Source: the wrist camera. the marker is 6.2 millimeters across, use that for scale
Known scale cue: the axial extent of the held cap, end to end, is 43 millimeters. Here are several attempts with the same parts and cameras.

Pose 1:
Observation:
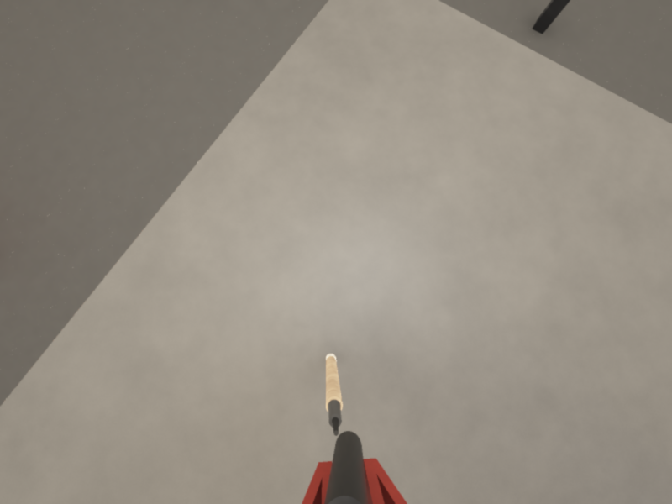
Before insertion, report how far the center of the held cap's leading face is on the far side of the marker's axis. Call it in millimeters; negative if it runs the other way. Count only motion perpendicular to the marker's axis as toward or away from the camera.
-1
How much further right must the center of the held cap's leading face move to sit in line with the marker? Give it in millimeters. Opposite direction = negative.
-4
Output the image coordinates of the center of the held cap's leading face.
[348, 446]
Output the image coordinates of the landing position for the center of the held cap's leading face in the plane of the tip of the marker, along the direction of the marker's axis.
[345, 428]

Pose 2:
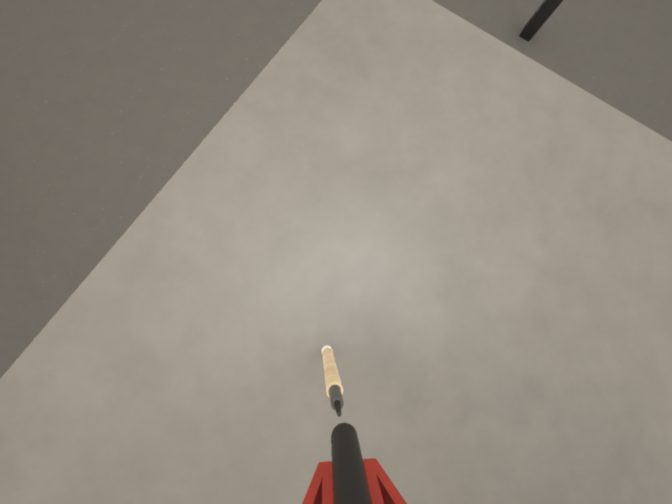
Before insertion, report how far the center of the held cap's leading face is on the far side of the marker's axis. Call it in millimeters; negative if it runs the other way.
2
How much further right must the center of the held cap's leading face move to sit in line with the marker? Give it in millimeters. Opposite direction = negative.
0
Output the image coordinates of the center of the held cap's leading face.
[344, 436]
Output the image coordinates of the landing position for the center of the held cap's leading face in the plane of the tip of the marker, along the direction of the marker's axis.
[340, 419]

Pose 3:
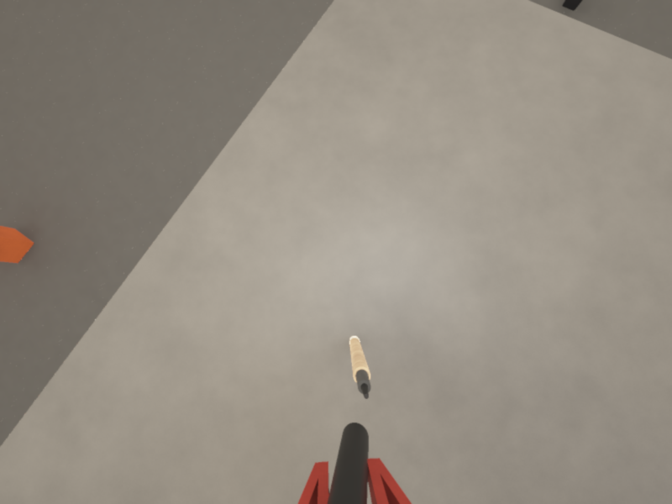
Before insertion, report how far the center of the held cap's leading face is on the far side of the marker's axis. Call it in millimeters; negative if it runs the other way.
10
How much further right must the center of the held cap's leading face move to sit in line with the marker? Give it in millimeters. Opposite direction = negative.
6
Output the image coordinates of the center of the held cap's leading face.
[355, 436]
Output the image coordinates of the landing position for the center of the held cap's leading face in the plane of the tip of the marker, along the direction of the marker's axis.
[354, 425]

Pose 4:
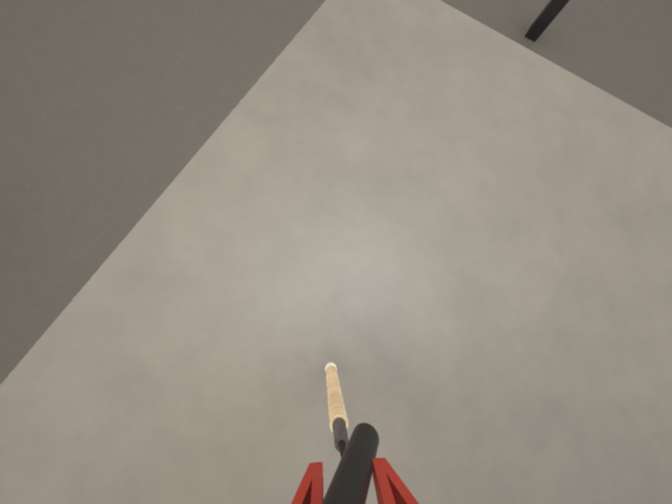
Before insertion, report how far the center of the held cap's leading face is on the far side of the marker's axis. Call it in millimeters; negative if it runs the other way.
-6
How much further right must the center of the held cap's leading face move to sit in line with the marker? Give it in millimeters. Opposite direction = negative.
-9
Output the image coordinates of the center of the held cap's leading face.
[365, 437]
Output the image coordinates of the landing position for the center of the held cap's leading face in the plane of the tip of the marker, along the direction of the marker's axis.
[364, 433]

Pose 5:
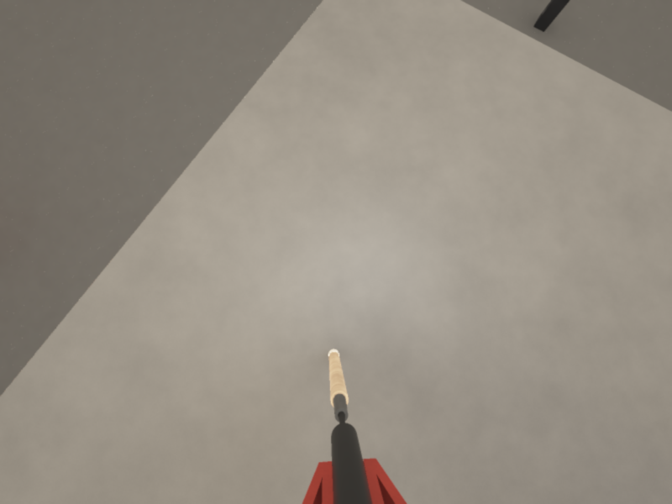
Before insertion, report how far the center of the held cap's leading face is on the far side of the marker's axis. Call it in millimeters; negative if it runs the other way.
0
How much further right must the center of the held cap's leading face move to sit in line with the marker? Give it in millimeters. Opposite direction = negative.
0
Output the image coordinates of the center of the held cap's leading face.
[344, 436]
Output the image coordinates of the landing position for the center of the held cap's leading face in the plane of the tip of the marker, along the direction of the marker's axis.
[343, 427]

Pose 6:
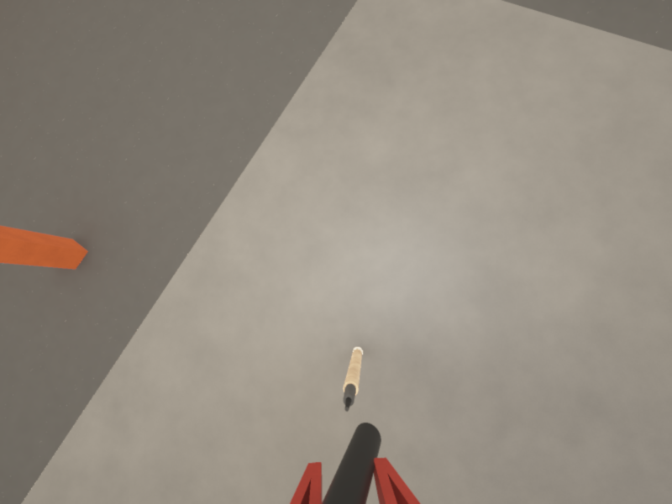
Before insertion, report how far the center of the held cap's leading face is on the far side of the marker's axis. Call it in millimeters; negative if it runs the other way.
-5
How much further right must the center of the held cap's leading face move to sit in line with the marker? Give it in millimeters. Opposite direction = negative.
-9
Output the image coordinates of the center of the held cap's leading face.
[367, 436]
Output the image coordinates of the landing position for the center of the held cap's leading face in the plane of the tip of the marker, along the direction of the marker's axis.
[368, 402]

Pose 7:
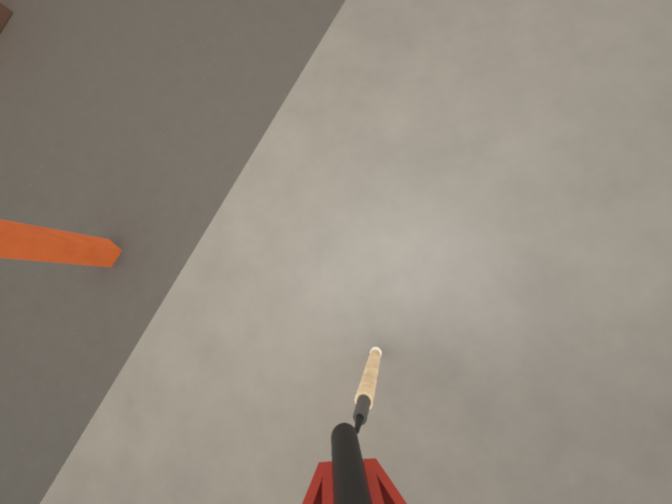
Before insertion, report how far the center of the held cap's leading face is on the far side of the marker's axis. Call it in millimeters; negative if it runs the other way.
2
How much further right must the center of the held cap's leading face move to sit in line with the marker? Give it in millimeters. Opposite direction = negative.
4
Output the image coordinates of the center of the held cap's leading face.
[344, 436]
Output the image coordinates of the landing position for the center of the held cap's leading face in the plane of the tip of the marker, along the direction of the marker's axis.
[345, 431]
